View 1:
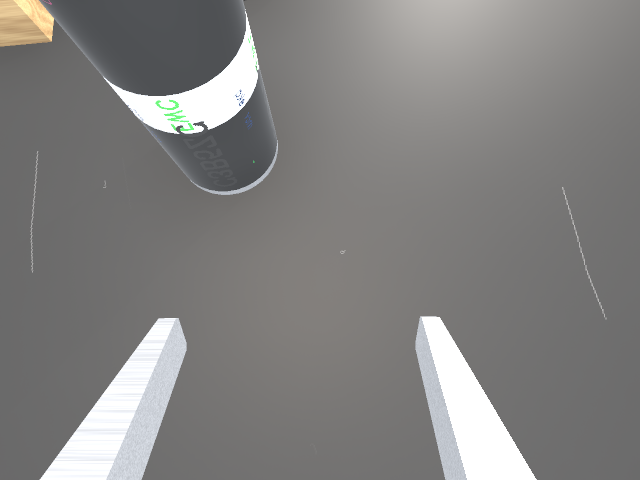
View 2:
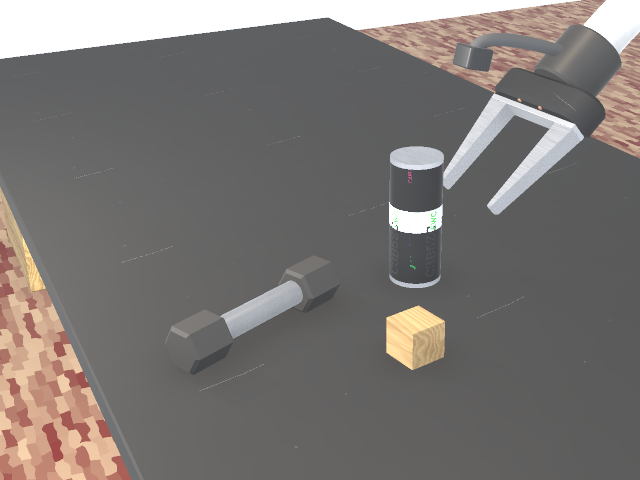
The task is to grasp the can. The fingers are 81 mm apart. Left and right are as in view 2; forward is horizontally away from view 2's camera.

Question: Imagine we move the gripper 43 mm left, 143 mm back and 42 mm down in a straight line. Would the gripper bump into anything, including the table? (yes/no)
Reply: yes
